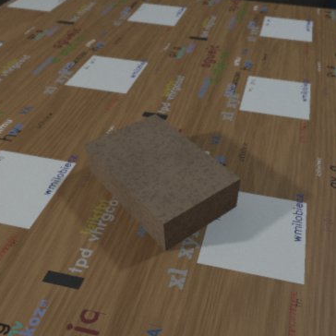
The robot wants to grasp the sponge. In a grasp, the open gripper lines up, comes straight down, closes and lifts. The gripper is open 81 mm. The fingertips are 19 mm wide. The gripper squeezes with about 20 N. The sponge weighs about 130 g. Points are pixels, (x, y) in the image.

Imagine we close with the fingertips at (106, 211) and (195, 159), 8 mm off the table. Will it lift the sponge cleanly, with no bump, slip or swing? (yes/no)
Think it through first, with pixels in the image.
Way in: clear.
The fingers overlap it by 19 mm from their tips.
Width at the pads: 63 mm
Once gripped, the pads press on it head-on.
Weight: about 130 g
Center of mass: (160, 175), 1 mm horizontally from the middle of where it's gripped
The pads can hold that.
Answer: yes
